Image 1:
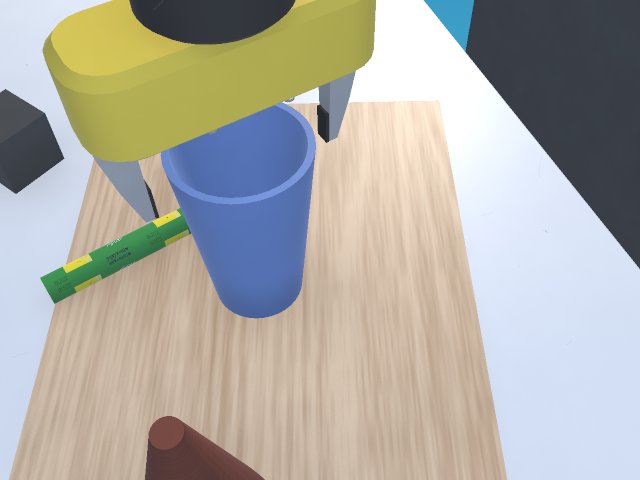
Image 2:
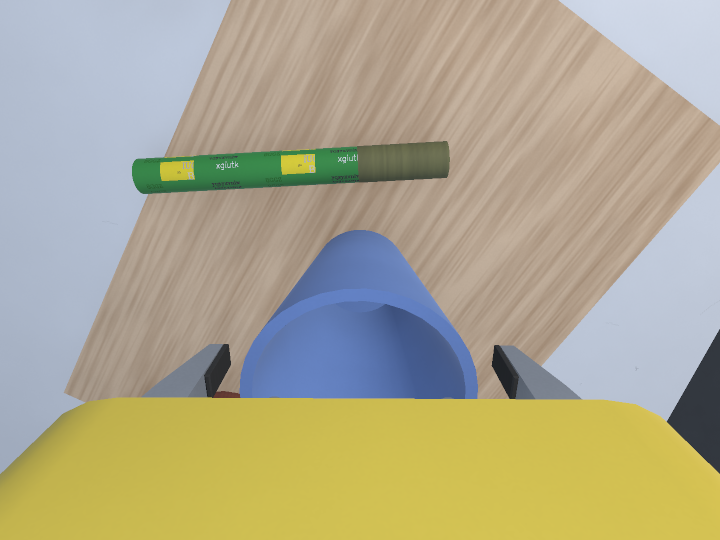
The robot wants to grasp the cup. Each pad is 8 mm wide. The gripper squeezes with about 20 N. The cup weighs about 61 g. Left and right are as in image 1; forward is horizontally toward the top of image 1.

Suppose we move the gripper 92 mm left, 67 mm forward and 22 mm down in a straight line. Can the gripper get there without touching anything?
Yes
